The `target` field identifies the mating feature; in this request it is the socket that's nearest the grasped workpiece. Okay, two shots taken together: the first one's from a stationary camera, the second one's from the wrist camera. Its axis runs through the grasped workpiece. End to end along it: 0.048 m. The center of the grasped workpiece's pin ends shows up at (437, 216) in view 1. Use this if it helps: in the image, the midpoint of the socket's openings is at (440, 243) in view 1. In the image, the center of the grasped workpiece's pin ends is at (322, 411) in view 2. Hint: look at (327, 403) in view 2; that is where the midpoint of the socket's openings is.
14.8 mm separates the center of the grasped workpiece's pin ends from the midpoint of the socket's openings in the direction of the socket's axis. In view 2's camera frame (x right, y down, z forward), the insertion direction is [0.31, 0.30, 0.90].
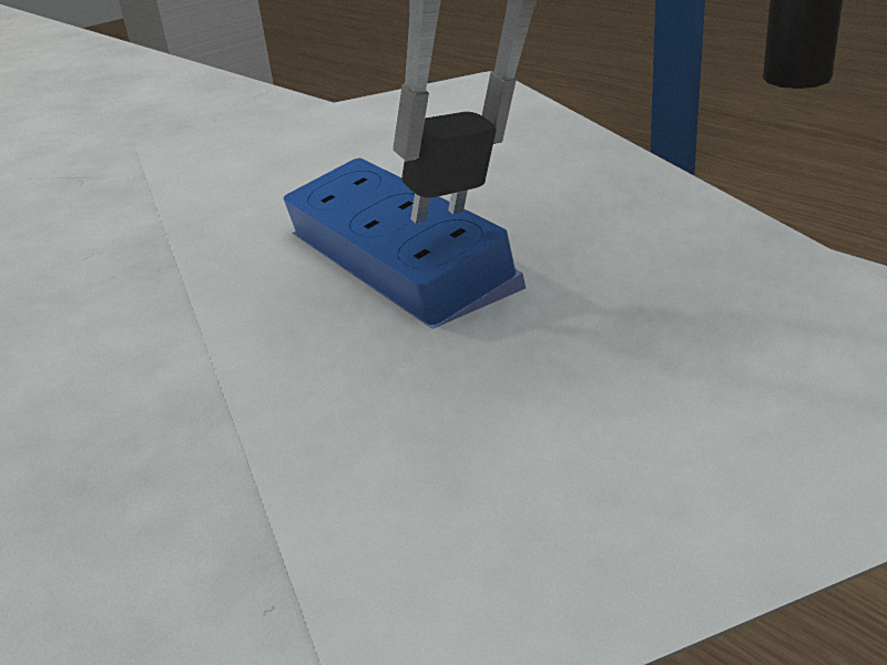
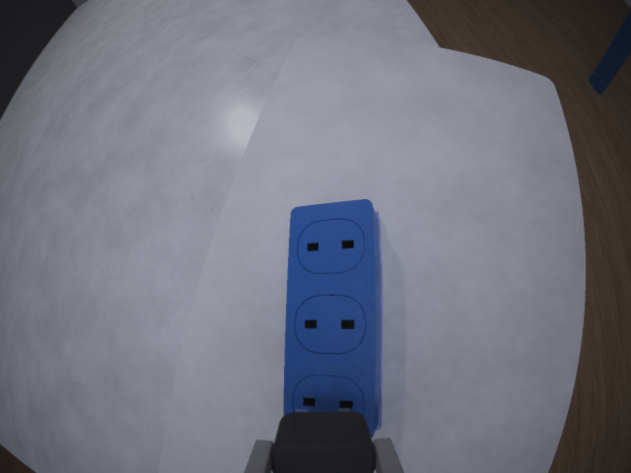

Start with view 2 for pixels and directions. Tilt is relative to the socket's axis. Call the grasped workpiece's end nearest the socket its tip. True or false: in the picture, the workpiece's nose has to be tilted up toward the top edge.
False

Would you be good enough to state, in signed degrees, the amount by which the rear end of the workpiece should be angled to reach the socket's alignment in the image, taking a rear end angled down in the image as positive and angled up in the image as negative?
-14°

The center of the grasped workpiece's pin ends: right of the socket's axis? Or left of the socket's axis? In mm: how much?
2 mm right

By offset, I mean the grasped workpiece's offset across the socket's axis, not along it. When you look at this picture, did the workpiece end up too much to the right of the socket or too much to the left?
right

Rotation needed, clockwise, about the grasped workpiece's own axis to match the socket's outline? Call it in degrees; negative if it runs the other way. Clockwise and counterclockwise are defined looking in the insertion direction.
0
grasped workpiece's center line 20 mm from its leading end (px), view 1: (444, 179)
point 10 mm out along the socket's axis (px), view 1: (435, 225)
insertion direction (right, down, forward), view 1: [0.22, 0.78, 0.59]
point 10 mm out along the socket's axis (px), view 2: (322, 407)
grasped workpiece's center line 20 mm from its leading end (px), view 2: (323, 431)
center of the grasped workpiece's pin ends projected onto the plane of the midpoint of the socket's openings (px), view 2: (330, 405)
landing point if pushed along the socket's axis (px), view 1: (444, 242)
